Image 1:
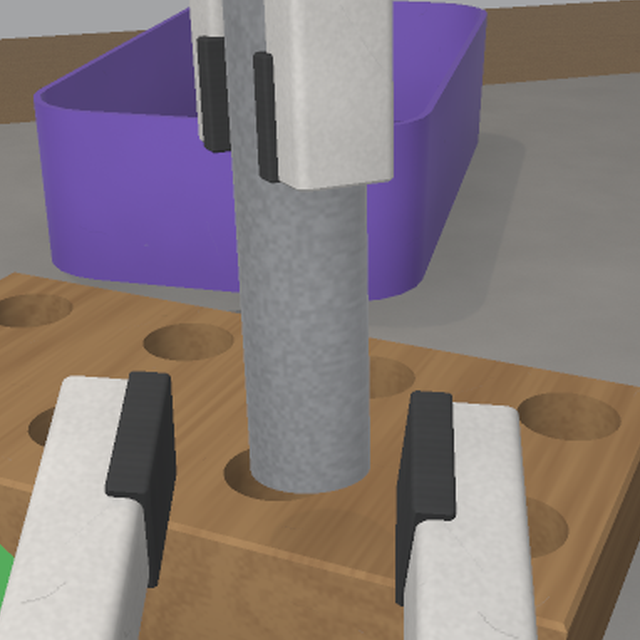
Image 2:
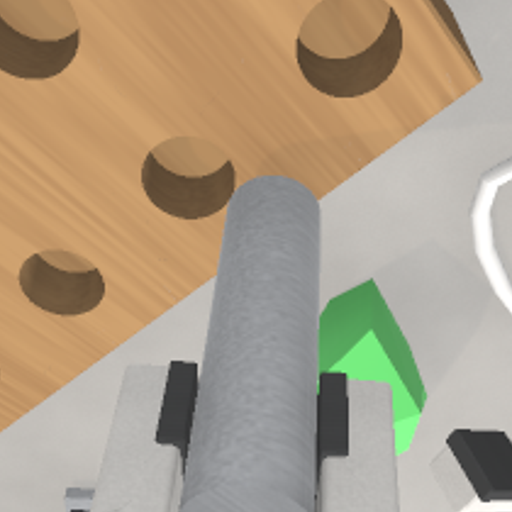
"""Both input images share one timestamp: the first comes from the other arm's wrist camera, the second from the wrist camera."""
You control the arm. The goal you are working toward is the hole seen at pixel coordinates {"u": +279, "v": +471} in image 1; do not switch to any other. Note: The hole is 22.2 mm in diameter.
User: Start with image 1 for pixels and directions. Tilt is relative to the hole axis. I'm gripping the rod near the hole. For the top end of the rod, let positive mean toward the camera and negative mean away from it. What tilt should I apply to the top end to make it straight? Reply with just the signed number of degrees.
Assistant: 5
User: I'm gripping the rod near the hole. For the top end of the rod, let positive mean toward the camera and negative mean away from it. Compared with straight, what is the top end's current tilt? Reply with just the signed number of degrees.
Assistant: -5
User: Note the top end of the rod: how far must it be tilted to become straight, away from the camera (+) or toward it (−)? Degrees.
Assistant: -5°
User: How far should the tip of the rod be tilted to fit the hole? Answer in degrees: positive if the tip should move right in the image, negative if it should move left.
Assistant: -2°
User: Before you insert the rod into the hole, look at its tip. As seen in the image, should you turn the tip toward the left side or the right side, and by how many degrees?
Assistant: The left side, 2 degrees
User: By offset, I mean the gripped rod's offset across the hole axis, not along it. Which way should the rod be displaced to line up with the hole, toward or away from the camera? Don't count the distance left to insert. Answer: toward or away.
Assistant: away
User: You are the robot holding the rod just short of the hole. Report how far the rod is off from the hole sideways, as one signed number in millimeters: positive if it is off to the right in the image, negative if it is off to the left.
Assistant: +5.9 mm
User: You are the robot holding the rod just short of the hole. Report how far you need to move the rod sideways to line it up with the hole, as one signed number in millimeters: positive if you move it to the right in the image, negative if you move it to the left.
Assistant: -5.9 mm
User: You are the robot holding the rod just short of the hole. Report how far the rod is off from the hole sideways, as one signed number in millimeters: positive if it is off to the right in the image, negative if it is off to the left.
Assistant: +5.9 mm
